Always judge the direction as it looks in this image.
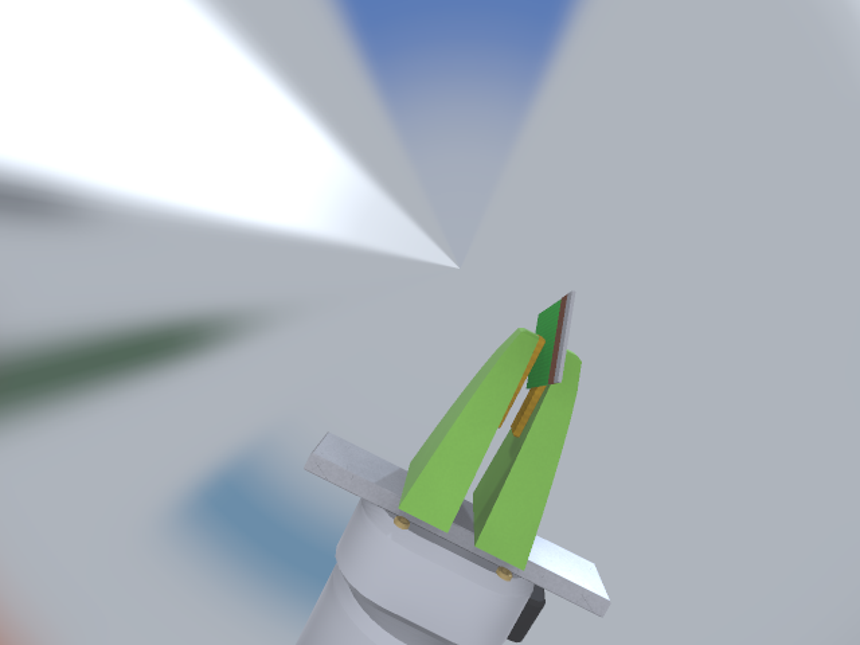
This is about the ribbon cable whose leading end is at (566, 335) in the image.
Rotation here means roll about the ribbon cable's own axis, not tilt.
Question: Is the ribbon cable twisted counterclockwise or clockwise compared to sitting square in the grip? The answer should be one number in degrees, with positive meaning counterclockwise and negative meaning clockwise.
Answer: +15
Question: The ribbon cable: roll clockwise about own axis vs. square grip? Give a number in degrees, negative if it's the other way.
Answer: -15
